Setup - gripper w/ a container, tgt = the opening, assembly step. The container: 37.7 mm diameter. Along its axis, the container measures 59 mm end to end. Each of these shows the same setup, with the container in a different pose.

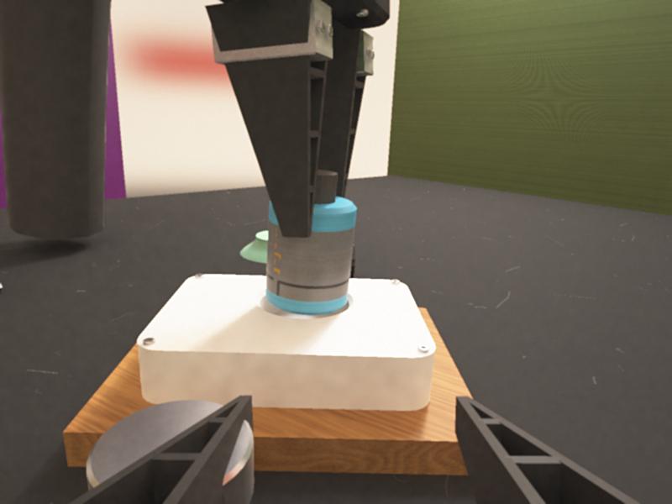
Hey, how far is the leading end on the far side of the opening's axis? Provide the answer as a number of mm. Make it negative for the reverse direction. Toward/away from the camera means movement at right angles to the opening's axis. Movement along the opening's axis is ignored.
-5.4
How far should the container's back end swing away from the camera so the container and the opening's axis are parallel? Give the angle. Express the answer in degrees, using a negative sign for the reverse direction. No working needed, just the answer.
+0.5

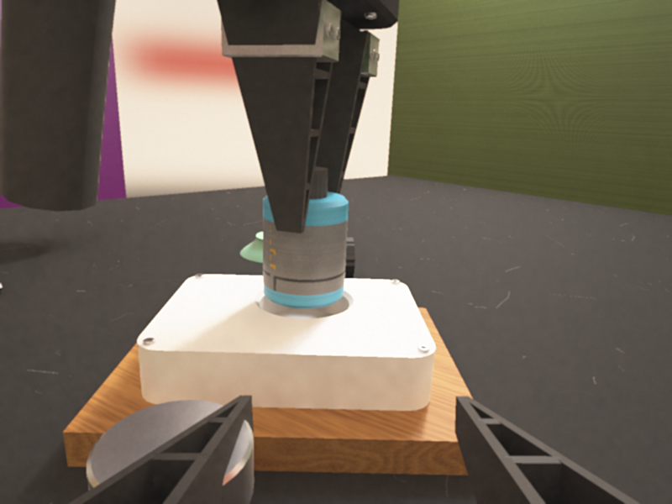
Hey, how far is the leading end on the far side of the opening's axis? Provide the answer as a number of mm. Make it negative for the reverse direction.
-0.8
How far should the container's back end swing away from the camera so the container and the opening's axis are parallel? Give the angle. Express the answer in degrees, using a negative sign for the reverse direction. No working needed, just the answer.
0.0

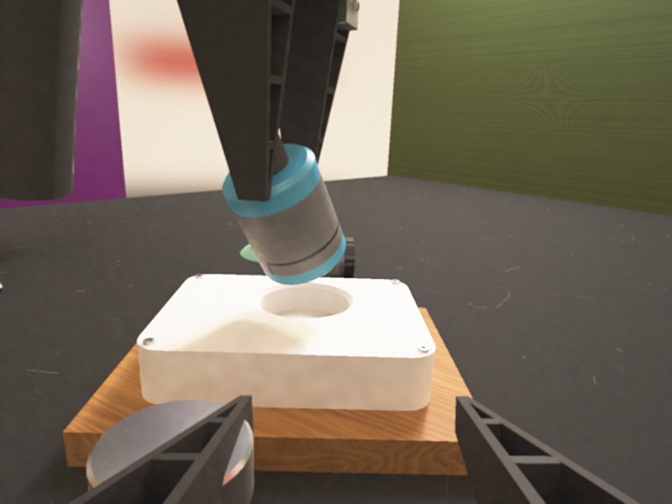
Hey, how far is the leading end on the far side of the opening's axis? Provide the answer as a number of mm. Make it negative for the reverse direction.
-9.0
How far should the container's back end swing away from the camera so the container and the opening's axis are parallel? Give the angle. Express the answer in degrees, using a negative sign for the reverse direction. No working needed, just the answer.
+22.7

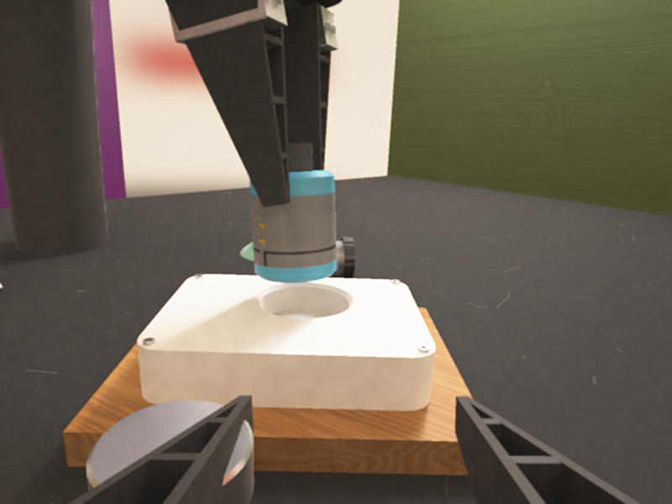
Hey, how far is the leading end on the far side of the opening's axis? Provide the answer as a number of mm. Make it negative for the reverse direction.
+0.5
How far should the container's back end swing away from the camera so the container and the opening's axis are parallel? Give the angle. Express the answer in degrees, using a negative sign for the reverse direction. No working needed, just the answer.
-4.9

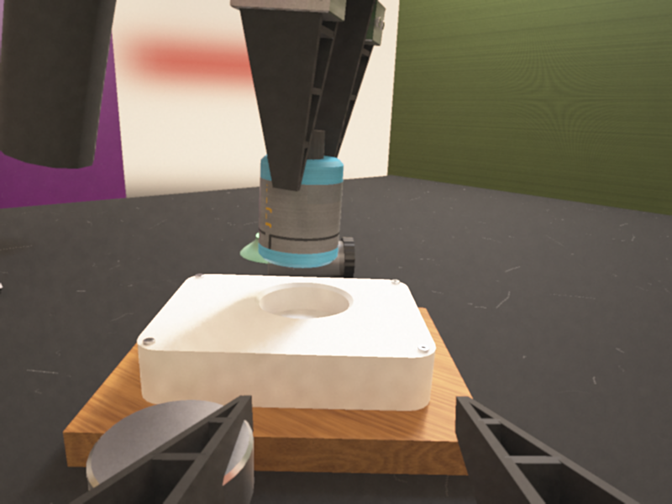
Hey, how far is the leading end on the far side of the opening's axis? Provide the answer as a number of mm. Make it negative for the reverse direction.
+8.8
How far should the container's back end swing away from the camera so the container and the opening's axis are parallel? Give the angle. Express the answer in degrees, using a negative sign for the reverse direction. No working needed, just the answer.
+0.7

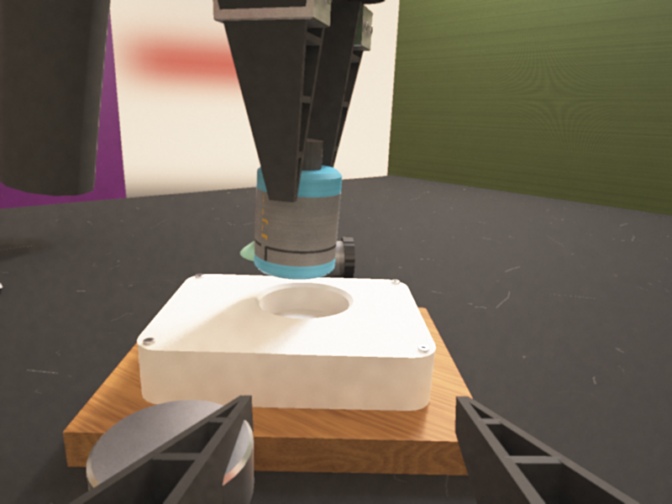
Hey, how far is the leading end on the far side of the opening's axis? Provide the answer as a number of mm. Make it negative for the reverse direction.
+4.5
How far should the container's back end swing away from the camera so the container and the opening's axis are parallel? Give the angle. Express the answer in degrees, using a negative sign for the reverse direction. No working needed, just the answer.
+1.6
